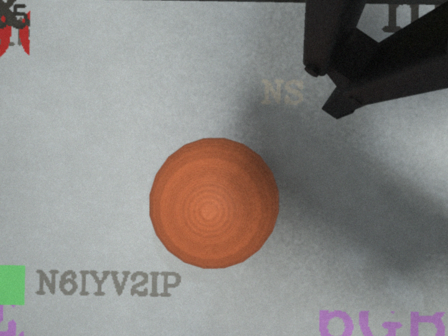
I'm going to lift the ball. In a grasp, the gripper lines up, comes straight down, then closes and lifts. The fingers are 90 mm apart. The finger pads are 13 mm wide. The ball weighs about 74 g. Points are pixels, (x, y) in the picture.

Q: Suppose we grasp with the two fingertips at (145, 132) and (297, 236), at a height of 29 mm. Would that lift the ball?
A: Yes.
